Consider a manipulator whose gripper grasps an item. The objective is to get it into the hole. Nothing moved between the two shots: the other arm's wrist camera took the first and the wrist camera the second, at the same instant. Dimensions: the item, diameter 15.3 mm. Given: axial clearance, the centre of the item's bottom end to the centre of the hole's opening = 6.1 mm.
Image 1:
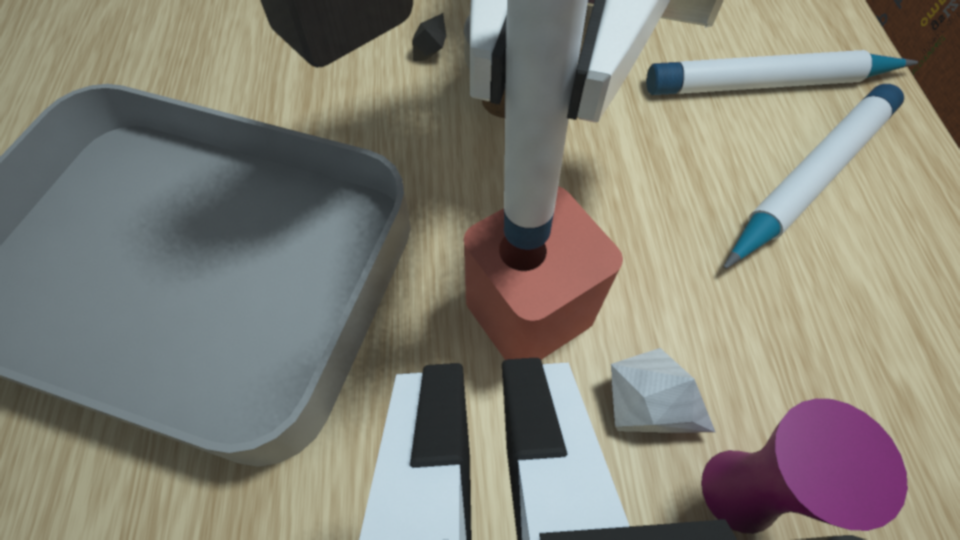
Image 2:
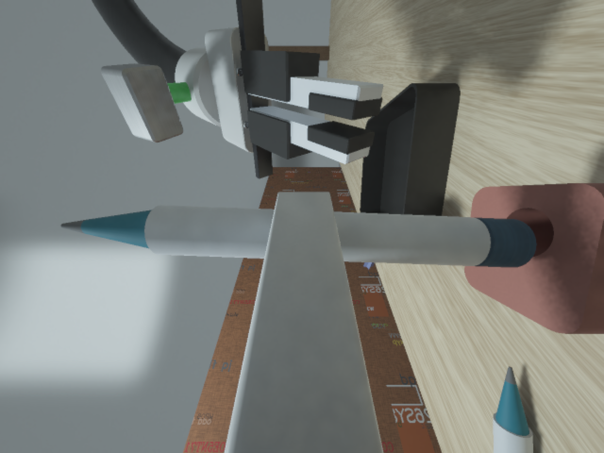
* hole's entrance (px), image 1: (522, 250)
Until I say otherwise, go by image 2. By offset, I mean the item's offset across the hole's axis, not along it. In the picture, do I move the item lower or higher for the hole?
Move it higher in the picture.
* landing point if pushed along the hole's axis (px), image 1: (525, 240)
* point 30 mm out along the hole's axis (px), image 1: (530, 196)
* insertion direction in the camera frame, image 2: [1.00, 0.00, 0.00]
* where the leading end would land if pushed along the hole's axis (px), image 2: (532, 243)
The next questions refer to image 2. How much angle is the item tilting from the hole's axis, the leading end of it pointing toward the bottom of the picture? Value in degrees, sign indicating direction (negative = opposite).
+2
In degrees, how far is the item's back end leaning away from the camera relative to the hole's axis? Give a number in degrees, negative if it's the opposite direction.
-1
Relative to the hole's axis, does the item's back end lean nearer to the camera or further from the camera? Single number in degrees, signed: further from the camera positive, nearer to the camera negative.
-1
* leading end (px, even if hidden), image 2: (512, 243)
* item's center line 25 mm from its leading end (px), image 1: (531, 184)
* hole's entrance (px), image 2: (525, 232)
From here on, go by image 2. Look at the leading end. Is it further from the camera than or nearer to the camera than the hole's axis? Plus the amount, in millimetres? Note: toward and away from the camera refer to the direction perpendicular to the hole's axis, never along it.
2 mm nearer
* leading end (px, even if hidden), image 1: (527, 230)
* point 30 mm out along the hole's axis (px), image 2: (433, 232)
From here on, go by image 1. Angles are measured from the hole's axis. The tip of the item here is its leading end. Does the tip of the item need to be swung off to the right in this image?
No.
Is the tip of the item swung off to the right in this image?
Yes.
